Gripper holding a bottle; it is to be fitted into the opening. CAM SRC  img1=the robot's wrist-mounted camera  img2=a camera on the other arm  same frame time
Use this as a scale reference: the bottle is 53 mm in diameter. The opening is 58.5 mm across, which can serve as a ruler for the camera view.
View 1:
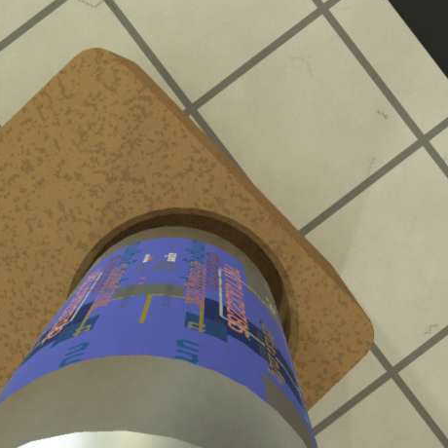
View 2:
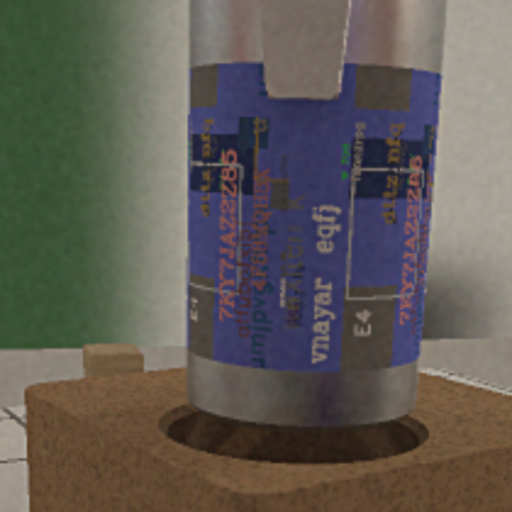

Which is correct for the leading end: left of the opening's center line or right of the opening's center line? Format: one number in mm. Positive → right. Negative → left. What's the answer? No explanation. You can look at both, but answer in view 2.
1.4
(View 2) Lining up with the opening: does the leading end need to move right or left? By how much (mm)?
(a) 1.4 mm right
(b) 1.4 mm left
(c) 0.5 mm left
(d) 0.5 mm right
b
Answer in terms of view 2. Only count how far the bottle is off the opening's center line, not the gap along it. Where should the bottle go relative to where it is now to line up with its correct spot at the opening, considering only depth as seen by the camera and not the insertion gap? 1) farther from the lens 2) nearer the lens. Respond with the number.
2
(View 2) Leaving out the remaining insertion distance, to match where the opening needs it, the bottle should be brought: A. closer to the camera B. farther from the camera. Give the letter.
A
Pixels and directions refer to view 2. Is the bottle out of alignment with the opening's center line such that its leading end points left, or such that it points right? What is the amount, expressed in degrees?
0°
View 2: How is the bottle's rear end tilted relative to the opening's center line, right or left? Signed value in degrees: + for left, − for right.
0
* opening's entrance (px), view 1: (181, 325)
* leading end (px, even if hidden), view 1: (174, 327)
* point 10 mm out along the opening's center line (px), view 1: (178, 342)
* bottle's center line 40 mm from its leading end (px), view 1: (158, 418)
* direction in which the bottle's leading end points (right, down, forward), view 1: [0.00, 0.00, 1.00]
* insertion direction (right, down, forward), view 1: [0.00, 0.00, 1.00]
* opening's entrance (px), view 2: (293, 424)
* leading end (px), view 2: (300, 405)
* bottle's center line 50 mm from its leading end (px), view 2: (309, 181)
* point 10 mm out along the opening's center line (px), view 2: (294, 382)
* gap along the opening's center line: 4.3 mm
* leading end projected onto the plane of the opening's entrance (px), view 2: (299, 423)
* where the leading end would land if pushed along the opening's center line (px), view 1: (175, 320)
